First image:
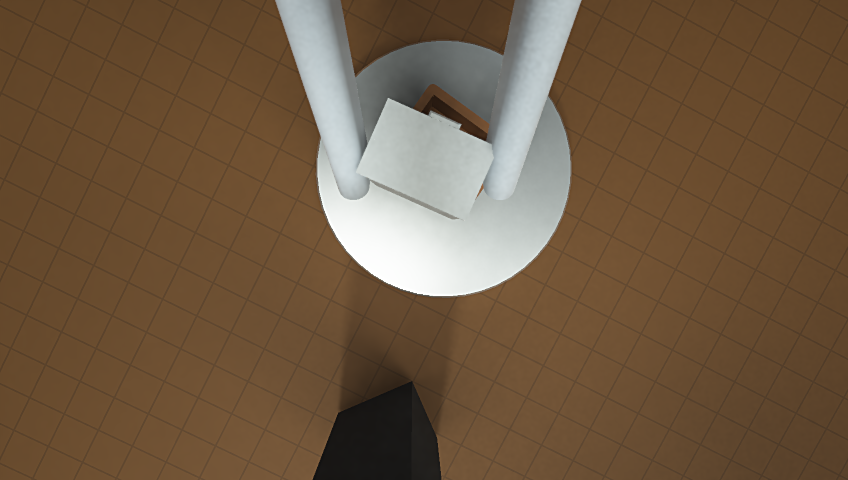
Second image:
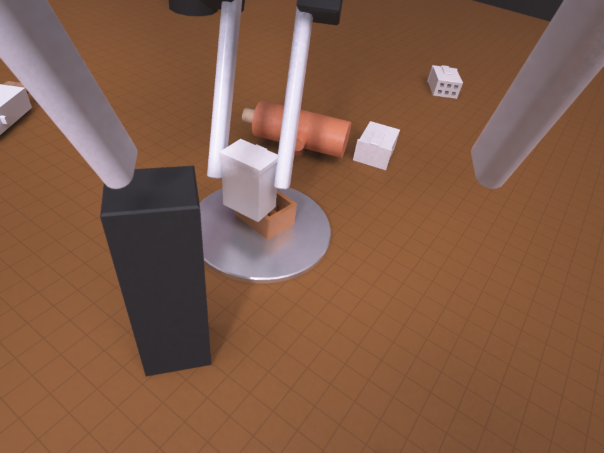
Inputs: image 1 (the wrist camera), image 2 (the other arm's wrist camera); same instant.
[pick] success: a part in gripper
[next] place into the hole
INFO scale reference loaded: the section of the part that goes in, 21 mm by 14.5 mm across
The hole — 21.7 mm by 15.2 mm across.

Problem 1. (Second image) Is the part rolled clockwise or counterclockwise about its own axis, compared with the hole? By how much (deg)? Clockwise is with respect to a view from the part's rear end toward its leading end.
Counterclockwise, 11 degrees
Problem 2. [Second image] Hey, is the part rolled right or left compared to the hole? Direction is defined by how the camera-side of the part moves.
Right
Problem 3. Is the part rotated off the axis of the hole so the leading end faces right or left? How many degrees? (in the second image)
Right, 1 degree
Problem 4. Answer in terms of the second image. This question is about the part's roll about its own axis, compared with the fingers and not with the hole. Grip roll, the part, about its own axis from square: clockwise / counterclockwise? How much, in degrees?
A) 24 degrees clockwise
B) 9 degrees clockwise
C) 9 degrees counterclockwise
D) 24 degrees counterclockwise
A
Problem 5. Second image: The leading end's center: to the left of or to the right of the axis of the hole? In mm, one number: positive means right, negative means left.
-7.7
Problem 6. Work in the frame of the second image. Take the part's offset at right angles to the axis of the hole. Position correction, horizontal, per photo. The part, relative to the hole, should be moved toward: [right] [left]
Right
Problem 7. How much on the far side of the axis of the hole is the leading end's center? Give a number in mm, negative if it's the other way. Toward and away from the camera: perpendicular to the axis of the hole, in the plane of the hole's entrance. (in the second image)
-6.7
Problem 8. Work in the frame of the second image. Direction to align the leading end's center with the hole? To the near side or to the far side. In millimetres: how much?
Far side, 6.7 mm
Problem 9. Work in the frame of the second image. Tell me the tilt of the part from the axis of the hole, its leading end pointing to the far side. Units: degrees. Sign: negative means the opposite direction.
-1
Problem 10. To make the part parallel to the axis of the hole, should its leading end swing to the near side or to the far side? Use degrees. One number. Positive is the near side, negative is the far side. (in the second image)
-1
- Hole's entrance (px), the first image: (451, 144)
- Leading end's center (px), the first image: (426, 176)
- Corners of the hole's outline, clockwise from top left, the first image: (433, 94), (503, 145), (468, 194), (398, 144)
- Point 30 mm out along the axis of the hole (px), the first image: (464, 118)
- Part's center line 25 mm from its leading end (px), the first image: (426, 163)
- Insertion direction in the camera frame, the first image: [-0.02, -0.05, 1.00]
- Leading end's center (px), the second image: (249, 206)
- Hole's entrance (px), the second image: (265, 199)
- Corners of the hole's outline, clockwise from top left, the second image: (240, 194), (262, 182), (291, 203), (269, 216)
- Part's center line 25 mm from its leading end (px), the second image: (249, 163)
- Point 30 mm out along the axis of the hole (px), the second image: (269, 148)
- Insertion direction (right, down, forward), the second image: [-0.11, 0.73, 0.67]
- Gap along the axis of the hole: 0.5 mm
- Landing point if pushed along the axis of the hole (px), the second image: (249, 206)
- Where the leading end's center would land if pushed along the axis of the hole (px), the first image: (426, 176)
